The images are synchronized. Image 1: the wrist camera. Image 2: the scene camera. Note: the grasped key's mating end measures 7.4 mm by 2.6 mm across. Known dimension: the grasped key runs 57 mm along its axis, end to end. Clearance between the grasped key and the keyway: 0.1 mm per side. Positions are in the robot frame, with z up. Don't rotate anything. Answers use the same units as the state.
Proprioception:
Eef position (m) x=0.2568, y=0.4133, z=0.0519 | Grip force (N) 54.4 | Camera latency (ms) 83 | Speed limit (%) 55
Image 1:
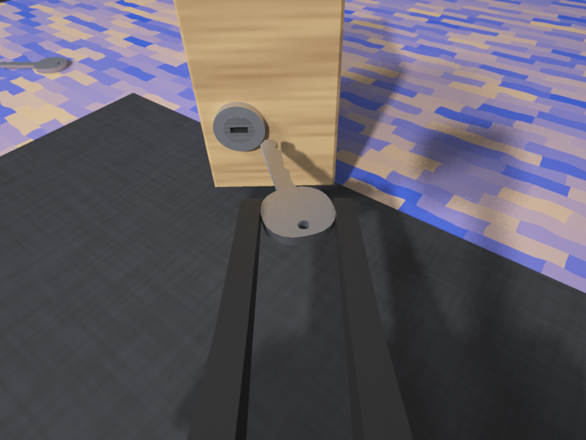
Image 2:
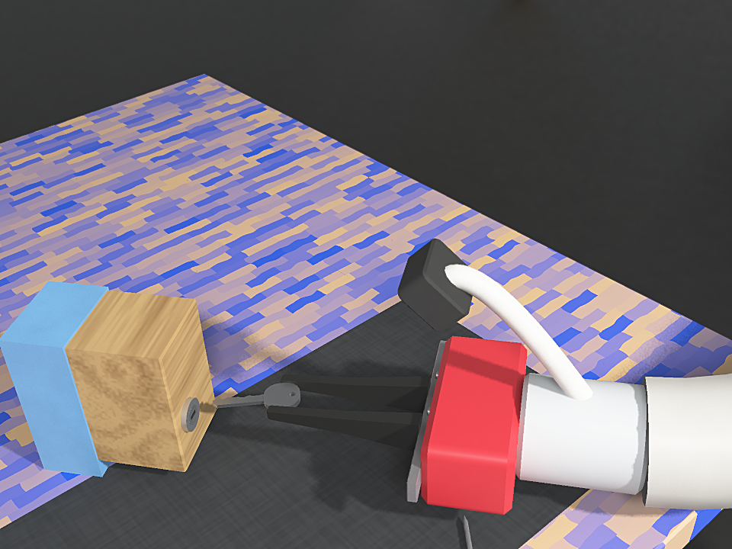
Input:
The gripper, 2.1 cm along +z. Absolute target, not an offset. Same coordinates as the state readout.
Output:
x=0.2568, y=0.4133, z=0.0729
